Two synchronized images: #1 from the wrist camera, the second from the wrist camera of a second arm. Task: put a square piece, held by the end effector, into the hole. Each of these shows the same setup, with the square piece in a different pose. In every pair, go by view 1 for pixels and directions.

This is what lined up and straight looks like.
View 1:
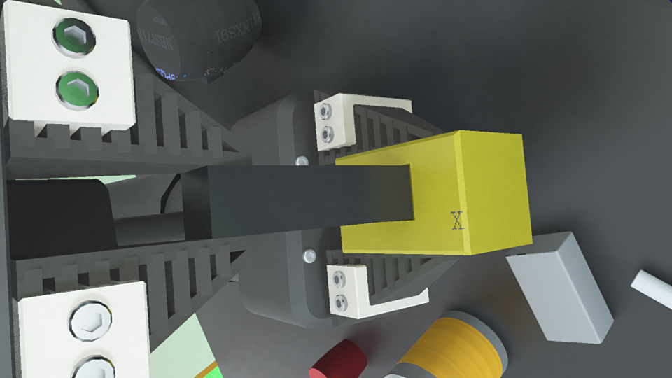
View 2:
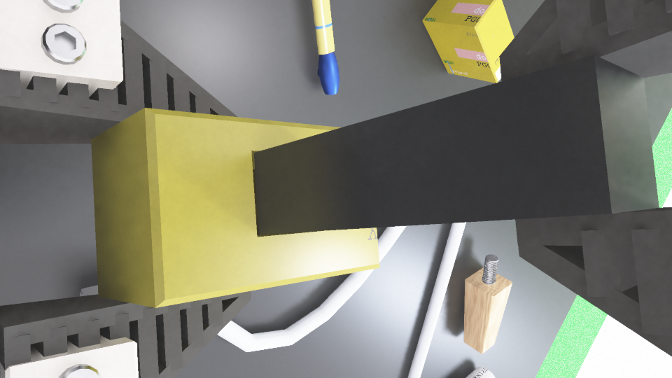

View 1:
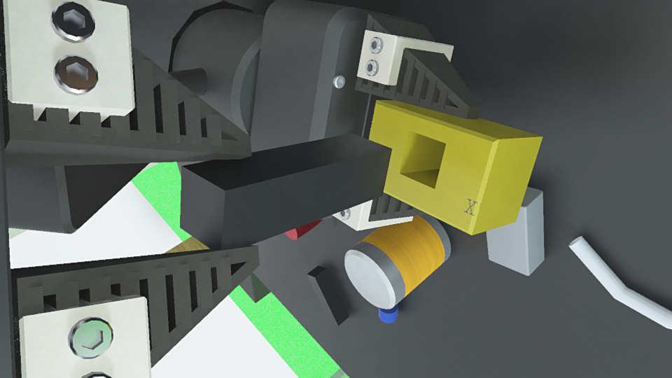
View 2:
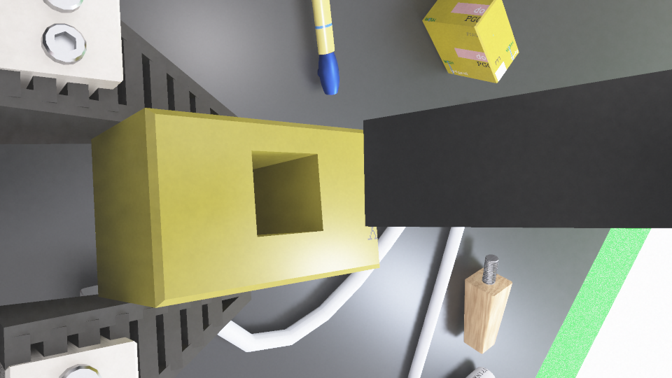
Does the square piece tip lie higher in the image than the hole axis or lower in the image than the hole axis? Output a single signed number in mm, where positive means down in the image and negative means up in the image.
0
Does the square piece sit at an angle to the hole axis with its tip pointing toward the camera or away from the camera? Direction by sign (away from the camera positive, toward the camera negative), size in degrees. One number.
6
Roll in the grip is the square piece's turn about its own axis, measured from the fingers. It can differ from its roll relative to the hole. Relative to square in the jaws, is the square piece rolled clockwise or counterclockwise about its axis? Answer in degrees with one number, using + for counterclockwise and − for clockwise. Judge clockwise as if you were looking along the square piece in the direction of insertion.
-27
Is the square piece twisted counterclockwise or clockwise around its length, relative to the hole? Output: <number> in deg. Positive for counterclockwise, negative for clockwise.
-2
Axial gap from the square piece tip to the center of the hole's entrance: 26 mm

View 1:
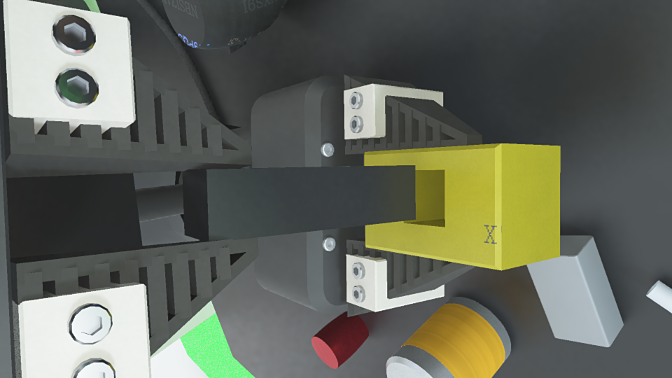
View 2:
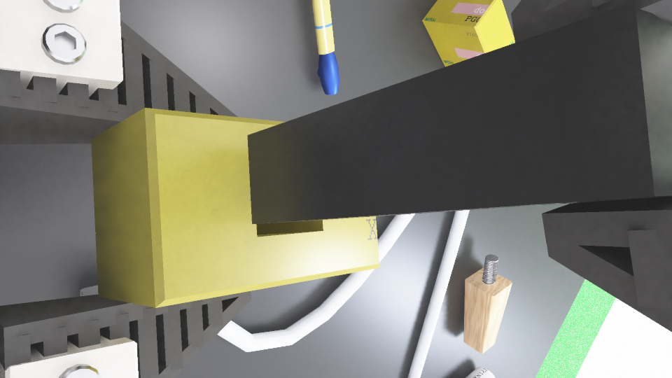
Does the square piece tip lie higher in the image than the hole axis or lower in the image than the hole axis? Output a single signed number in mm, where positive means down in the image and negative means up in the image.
-2
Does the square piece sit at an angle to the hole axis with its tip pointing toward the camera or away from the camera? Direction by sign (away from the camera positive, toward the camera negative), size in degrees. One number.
-2
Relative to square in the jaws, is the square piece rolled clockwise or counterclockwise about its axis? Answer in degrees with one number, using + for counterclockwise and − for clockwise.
-7
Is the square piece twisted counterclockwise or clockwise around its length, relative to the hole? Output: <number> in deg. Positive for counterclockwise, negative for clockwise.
-1
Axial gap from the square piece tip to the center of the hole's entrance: 6 mm
